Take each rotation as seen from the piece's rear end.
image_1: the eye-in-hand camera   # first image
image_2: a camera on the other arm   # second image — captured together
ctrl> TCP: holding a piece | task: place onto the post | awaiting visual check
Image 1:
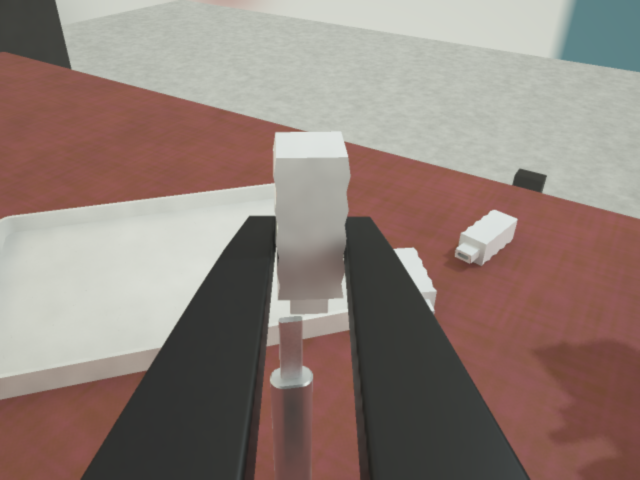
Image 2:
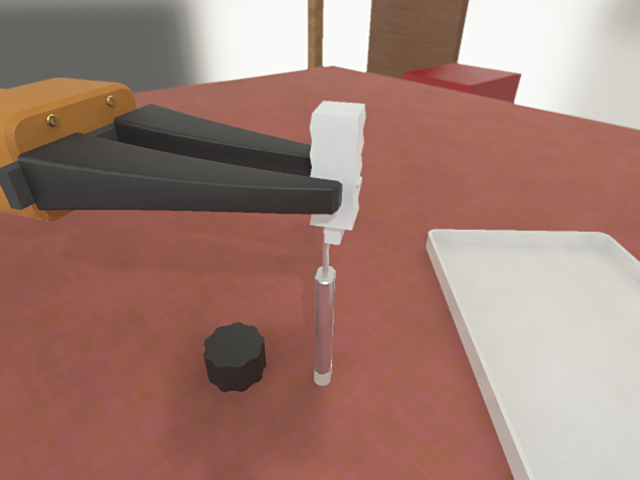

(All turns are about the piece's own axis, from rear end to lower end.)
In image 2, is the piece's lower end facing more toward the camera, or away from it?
Away

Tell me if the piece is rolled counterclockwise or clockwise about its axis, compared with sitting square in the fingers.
Counterclockwise

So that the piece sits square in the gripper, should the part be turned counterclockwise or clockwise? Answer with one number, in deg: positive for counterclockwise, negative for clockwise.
-4
